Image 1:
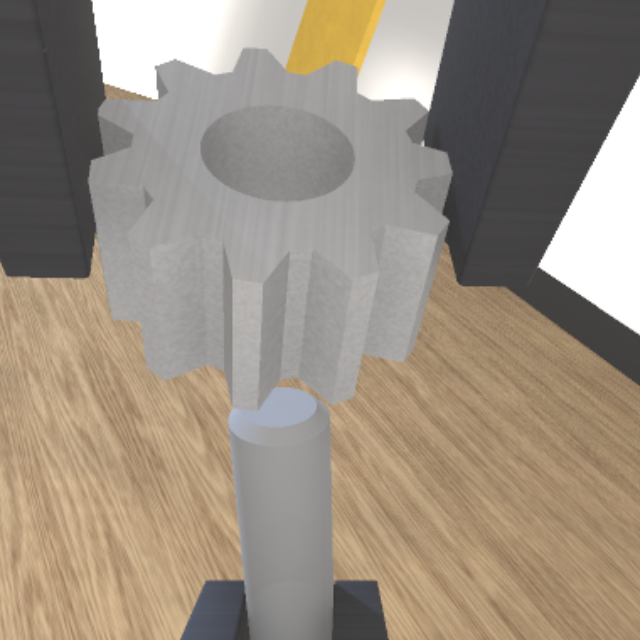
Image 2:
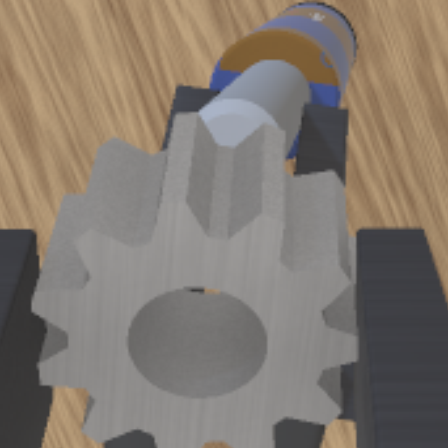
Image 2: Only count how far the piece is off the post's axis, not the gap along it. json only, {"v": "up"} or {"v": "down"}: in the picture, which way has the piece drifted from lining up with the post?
{"v": "down"}
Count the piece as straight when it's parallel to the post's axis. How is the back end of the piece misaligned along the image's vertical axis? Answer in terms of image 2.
Tilted down
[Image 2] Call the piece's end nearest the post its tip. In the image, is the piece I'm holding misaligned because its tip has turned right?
No
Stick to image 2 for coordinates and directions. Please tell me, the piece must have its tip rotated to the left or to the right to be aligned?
To the right.
